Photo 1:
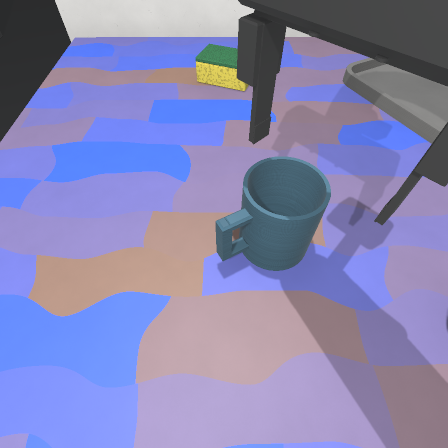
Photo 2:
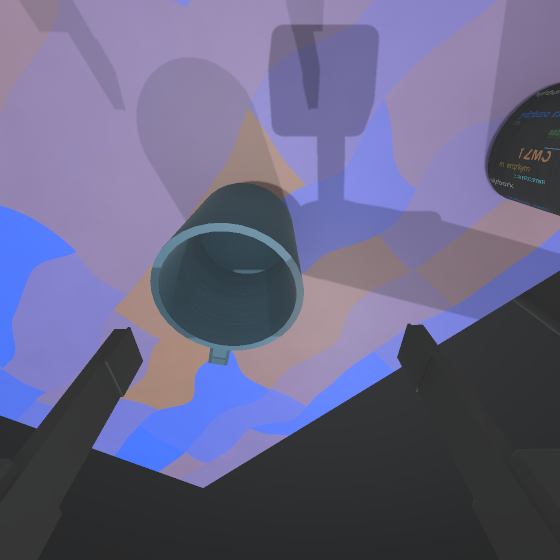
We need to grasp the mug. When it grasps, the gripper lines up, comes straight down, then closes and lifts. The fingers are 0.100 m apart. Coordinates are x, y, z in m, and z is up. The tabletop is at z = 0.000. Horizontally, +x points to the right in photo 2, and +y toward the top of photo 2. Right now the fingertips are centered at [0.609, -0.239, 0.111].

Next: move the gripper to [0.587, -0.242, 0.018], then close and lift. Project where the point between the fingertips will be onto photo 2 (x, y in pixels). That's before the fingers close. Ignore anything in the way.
[239, 249]

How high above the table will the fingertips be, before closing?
0.018 m

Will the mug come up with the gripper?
Yes.
